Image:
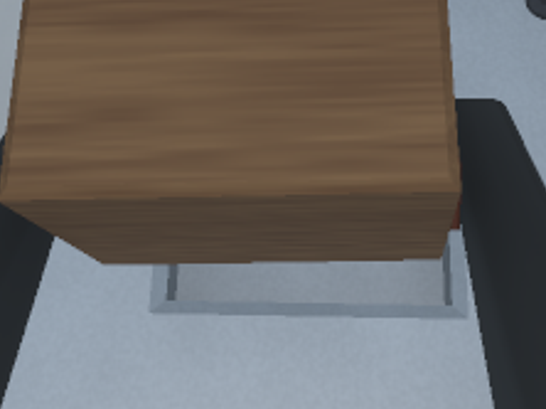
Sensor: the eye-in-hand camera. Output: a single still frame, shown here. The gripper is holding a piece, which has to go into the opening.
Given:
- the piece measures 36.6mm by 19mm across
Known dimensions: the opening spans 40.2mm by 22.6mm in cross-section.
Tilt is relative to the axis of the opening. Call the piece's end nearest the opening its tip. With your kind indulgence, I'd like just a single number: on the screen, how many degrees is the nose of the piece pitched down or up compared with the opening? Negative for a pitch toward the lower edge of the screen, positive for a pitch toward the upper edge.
+2.6°
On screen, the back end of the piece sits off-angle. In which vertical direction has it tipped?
Down
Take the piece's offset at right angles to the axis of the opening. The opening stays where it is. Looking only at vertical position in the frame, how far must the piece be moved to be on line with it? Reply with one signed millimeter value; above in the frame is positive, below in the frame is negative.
+4 mm
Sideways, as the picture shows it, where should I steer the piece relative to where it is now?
Further right
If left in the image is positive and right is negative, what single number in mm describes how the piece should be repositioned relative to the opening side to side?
-4 mm
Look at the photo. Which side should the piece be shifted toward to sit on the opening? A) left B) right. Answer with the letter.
B
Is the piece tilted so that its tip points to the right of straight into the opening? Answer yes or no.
yes
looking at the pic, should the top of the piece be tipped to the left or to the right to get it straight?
right
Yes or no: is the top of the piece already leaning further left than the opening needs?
yes
